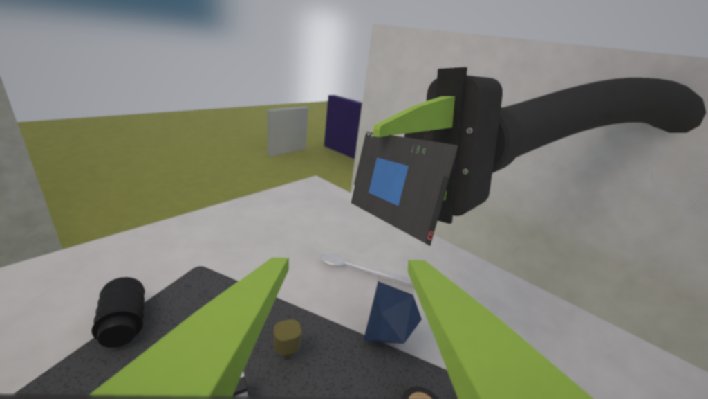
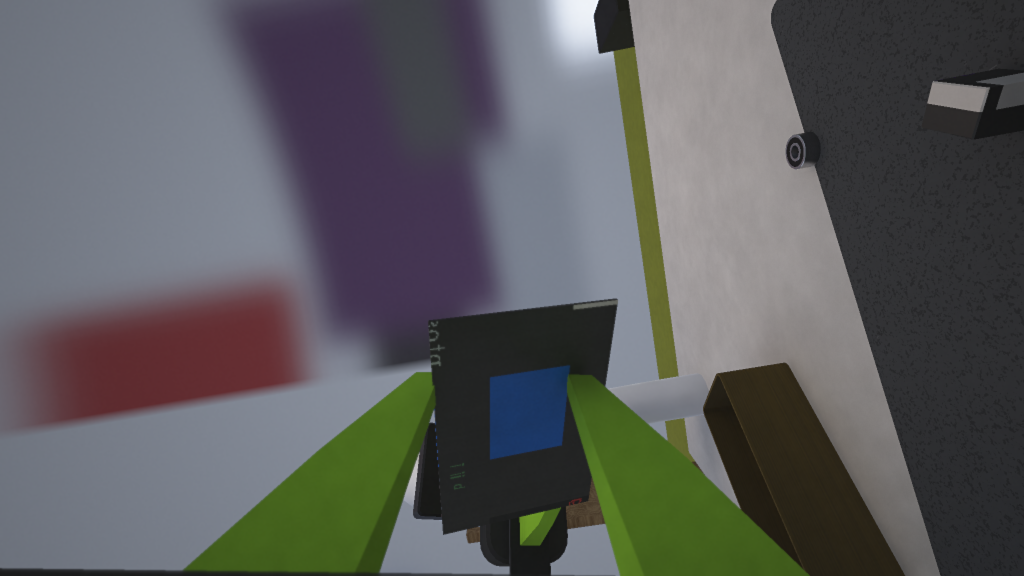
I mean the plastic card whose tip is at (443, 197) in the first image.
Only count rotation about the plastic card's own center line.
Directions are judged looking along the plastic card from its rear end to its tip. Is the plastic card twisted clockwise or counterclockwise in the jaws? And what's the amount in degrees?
15.2 degrees counterclockwise
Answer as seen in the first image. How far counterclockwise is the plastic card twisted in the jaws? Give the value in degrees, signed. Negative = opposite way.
-15.2
